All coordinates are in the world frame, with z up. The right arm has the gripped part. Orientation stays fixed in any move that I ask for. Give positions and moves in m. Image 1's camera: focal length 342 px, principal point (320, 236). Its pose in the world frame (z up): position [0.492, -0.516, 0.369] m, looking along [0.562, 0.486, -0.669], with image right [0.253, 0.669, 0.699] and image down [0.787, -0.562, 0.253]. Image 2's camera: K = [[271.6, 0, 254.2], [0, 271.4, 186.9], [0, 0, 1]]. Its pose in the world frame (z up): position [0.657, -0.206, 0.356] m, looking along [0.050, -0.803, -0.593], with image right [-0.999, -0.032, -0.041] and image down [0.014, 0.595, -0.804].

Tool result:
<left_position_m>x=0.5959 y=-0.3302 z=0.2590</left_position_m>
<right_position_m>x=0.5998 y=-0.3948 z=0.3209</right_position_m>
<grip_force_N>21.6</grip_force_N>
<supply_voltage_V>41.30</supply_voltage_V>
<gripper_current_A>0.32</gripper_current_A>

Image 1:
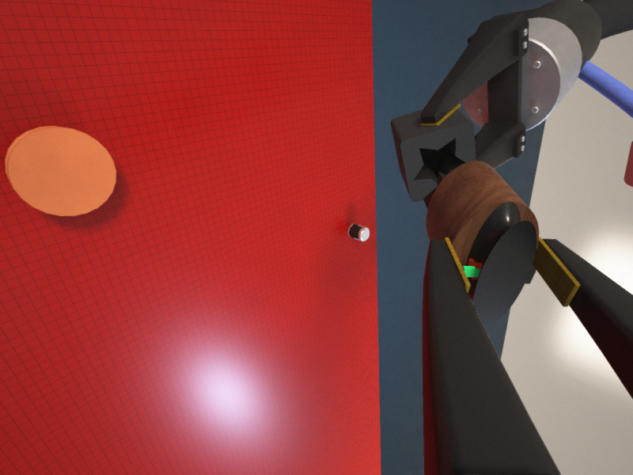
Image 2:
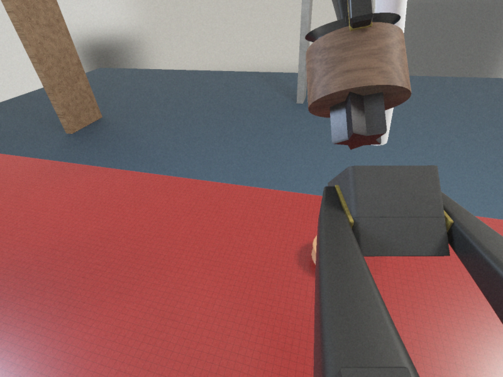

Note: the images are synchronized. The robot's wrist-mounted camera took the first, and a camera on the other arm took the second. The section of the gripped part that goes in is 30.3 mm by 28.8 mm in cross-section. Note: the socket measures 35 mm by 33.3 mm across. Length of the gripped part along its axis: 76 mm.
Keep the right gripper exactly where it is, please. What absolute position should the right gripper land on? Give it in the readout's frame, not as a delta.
x=0.5998 y=-0.3948 z=0.3209
